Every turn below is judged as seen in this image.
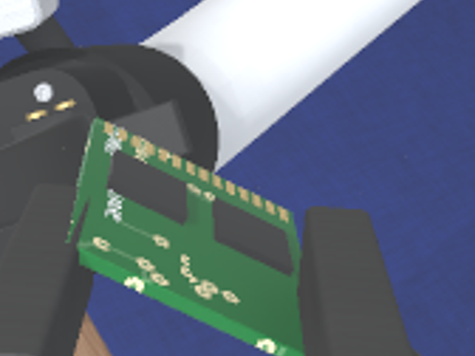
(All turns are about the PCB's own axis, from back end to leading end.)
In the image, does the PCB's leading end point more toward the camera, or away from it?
away
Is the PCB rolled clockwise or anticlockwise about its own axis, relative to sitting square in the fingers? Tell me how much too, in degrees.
clockwise, 23.9 degrees
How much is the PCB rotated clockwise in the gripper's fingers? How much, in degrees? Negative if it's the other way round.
23.9
